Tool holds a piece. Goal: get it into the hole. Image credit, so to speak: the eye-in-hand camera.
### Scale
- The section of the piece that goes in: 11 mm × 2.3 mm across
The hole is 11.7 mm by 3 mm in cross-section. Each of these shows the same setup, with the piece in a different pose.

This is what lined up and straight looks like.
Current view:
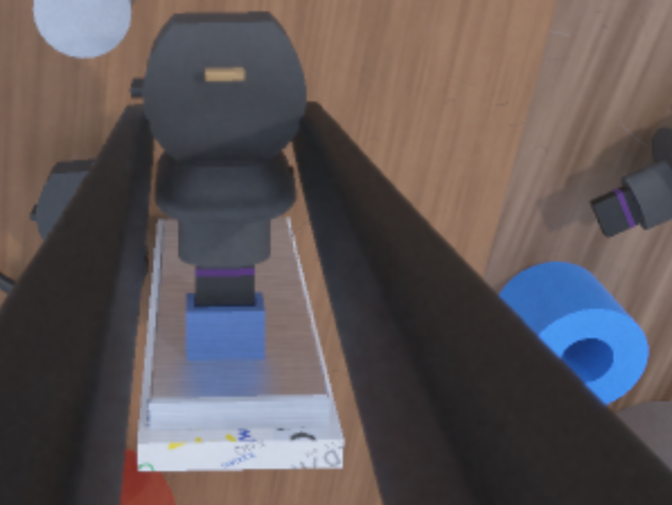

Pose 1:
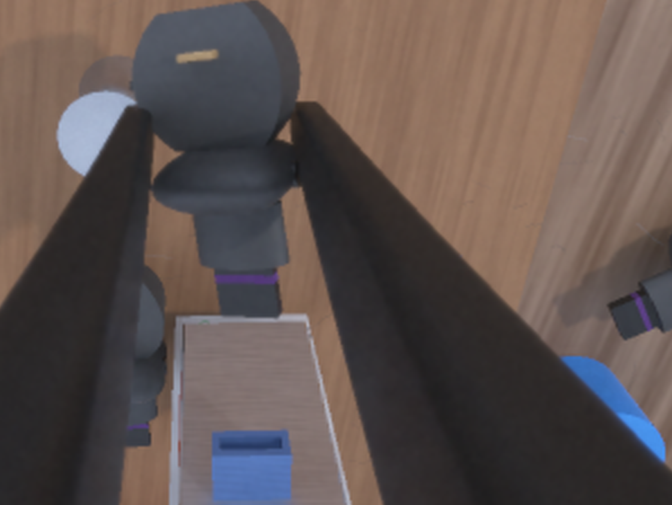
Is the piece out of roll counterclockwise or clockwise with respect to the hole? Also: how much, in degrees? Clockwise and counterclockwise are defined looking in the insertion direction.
Clockwise, 23°

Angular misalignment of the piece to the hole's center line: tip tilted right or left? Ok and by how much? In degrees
Right, 9°

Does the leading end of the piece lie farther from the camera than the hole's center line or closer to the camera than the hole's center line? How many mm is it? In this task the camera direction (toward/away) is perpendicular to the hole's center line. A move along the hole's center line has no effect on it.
Closer, 0.2 mm

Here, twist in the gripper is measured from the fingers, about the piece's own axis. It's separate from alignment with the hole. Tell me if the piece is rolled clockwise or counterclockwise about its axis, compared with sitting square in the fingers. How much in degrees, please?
Clockwise, 24°
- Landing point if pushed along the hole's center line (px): (251, 444)
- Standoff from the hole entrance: 28.7 mm

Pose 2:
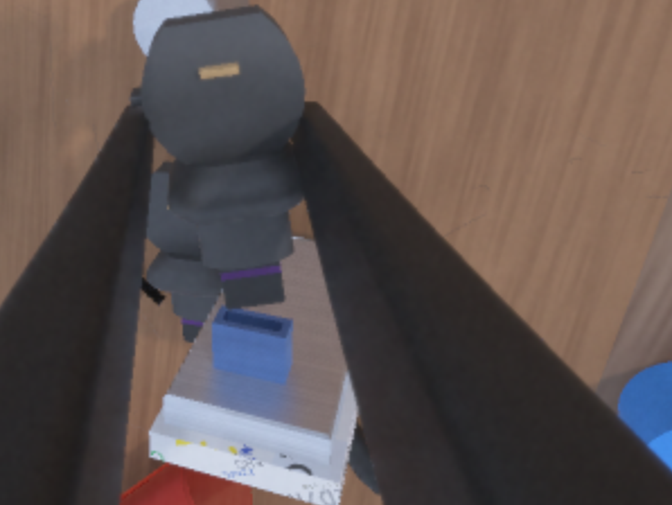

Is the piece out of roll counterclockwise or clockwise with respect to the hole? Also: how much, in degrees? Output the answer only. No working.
Counterclockwise, 20°

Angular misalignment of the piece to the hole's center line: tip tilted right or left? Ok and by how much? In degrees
Right, 8°

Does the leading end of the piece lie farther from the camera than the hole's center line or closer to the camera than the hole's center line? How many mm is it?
Closer, 5.0 mm

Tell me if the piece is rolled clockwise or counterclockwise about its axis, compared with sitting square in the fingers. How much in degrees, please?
0°
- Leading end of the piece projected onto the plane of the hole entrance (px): (255, 338)
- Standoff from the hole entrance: 7.9 mm

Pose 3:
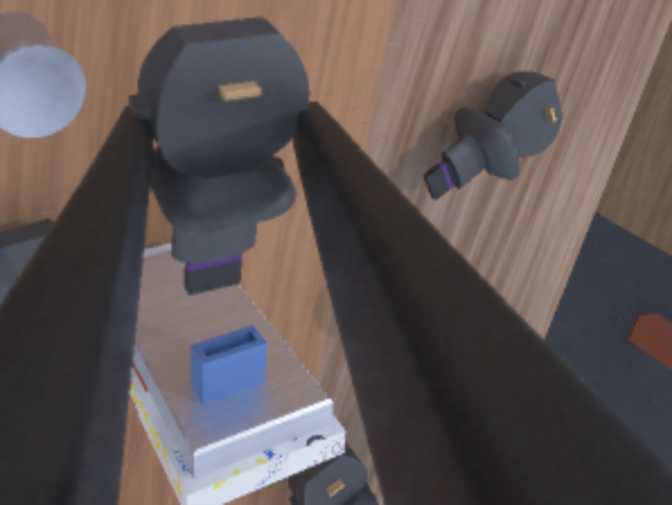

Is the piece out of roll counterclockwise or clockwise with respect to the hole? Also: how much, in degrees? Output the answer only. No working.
Clockwise, 5°

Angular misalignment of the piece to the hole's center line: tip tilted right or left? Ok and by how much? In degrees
Left, 2°

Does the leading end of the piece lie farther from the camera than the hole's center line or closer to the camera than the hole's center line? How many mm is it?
Closer, 3.8 mm

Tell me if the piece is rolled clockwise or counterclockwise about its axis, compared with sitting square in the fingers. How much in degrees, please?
Counterclockwise, 19°
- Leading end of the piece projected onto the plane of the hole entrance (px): (211, 356)
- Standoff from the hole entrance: 17.3 mm

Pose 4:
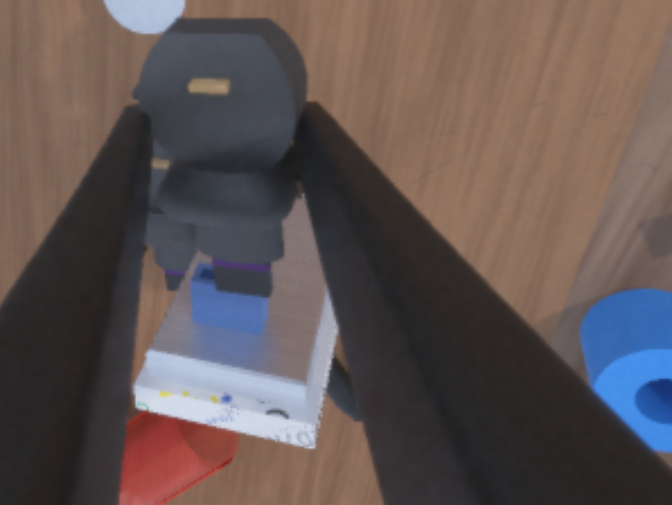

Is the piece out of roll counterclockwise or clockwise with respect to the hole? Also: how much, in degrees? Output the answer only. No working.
0°

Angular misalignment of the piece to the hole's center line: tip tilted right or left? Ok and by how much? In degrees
Right, 4°

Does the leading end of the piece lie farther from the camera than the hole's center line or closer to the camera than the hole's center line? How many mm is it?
Closer, 6.6 mm

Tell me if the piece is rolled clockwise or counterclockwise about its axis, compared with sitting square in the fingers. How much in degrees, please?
Clockwise, 18°
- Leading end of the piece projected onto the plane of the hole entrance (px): (244, 299)
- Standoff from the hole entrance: 2.2 mm

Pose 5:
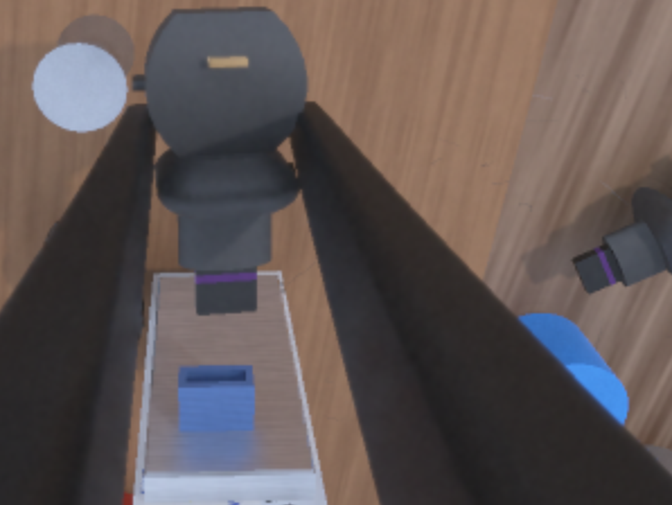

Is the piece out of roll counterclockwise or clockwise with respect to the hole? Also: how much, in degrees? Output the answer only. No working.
Counterclockwise, 5°

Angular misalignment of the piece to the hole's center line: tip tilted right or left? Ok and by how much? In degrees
0°

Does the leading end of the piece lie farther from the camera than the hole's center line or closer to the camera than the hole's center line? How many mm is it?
Closer, 5.2 mm

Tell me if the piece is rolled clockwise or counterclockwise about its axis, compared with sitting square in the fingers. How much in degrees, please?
Counterclockwise, 5°
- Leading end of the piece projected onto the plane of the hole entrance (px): (226, 395)
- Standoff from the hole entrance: 18.9 mm

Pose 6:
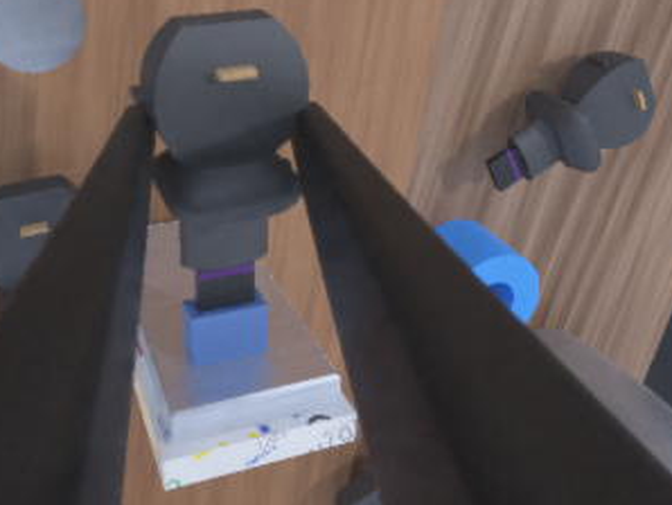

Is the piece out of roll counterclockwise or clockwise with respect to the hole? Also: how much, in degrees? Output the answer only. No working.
0°

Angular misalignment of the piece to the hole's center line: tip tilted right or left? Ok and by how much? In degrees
0°

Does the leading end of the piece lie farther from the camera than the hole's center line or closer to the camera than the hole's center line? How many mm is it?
Farther, 0.1 mm

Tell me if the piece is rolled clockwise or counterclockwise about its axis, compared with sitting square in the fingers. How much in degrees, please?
Counterclockwise, 16°
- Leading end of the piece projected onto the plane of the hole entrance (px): (225, 301)
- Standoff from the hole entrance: 0.2 mm

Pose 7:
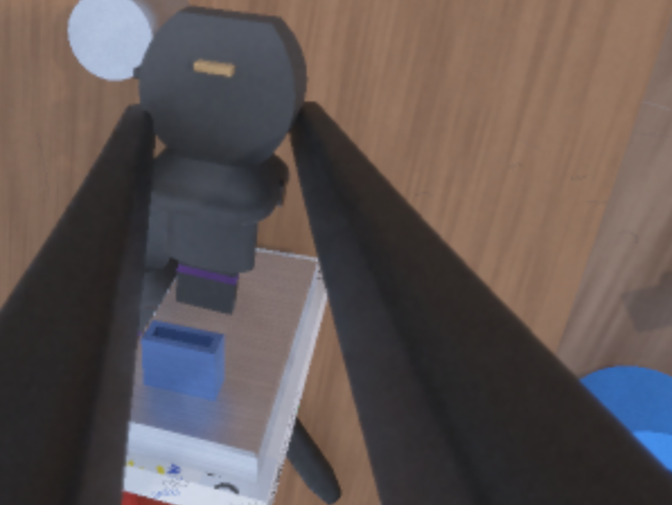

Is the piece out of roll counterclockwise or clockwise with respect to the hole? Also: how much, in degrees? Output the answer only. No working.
0°

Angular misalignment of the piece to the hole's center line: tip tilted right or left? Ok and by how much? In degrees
Left, 5°

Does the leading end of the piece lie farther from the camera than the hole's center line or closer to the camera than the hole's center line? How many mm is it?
Closer, 2.2 mm

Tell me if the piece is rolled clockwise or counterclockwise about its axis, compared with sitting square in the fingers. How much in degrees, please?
Clockwise, 18°
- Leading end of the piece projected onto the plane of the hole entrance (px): (205, 343)
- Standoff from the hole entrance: 8.5 mm
